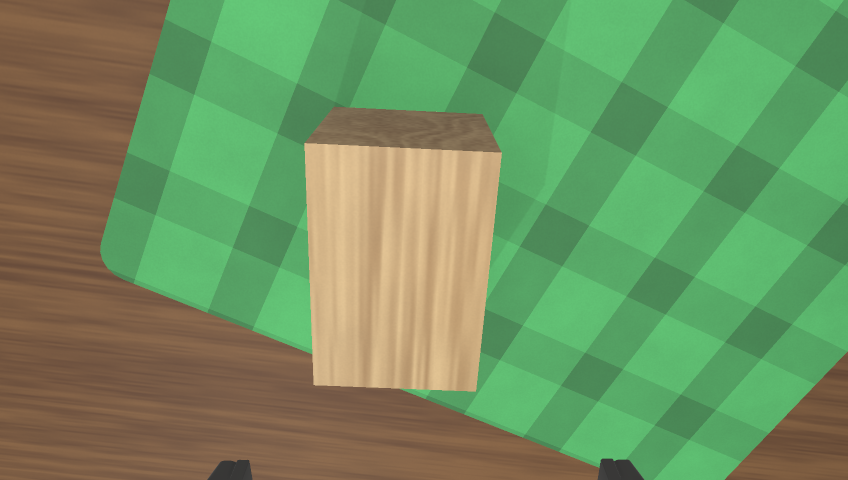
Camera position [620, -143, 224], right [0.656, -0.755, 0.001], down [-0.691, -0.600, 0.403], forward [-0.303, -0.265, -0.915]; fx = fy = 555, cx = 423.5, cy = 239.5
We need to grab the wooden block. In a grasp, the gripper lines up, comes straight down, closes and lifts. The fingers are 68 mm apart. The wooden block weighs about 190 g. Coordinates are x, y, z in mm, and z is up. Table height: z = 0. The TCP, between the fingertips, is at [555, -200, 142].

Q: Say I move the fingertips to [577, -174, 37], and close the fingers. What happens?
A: It's held firmly, and lifts cleanly.

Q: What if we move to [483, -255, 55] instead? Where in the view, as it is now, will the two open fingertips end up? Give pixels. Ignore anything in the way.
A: [326, 470] and [493, 470]
